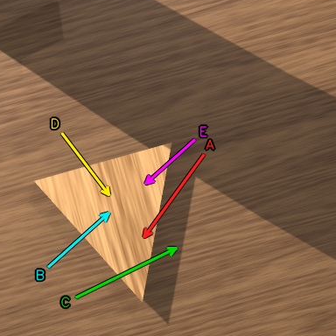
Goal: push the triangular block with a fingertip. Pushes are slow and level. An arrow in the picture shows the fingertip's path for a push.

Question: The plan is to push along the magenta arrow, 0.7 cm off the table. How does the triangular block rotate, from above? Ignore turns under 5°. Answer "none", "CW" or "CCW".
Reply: CCW
